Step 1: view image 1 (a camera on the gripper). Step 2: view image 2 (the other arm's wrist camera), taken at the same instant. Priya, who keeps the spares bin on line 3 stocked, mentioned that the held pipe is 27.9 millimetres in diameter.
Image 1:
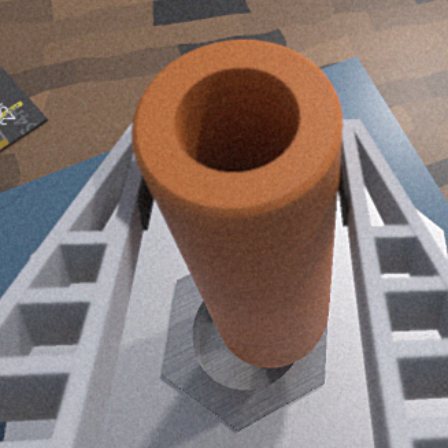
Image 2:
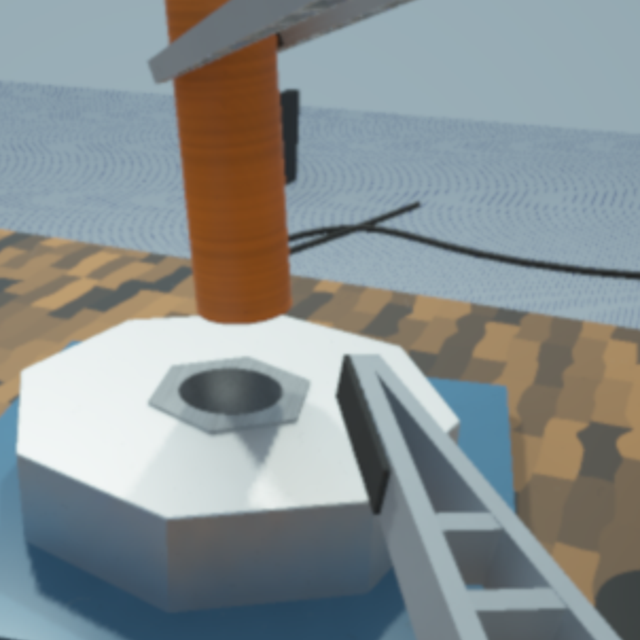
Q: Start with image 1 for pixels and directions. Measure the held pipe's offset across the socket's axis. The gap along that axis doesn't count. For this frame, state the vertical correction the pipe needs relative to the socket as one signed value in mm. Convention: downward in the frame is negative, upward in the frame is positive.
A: -0.7 mm

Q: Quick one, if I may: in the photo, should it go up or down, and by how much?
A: Down, 0.7 mm

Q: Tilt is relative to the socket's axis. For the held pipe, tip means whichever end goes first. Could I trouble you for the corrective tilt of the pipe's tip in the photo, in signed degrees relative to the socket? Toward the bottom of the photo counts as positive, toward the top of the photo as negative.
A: -4°

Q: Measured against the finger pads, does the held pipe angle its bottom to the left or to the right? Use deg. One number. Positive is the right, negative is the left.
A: 3

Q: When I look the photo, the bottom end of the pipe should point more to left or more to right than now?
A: left

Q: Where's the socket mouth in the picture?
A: (249, 329)

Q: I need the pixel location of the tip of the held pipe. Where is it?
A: (273, 308)

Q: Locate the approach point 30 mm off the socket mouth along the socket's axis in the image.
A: (245, 305)

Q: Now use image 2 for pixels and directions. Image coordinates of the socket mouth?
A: (230, 390)

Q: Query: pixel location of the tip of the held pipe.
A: (244, 306)

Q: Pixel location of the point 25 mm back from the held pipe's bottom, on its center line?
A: (237, 224)

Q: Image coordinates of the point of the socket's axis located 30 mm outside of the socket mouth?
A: (231, 295)

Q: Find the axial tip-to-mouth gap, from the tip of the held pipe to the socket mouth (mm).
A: 24.6

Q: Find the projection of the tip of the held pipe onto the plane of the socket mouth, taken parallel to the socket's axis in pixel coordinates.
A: (243, 382)

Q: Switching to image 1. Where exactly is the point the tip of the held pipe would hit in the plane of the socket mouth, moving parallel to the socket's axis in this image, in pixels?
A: (272, 327)
